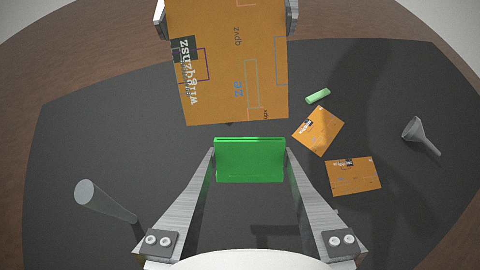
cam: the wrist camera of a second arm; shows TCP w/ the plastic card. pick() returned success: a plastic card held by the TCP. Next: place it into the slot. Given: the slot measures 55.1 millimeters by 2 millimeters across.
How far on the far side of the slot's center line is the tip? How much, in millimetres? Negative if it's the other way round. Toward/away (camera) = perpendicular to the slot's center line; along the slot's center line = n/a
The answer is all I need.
-54.0
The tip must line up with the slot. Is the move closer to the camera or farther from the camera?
farther
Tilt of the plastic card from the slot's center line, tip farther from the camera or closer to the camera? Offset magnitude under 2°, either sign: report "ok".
ok
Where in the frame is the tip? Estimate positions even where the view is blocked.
(236, 121)
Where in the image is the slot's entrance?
(249, 139)
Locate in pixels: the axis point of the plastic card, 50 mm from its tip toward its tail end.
(224, 22)
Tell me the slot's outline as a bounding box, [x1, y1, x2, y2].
[217, 138, 281, 139]
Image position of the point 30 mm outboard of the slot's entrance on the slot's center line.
(249, 105)
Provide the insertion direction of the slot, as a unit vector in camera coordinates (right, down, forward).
[0.00, 0.86, 0.50]
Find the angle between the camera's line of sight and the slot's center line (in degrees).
59°
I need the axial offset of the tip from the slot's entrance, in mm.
43.3 mm
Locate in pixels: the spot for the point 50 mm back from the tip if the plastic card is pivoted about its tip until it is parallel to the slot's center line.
(233, 22)
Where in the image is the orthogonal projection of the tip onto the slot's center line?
(249, 89)
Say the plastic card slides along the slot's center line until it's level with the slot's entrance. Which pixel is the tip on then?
(239, 183)
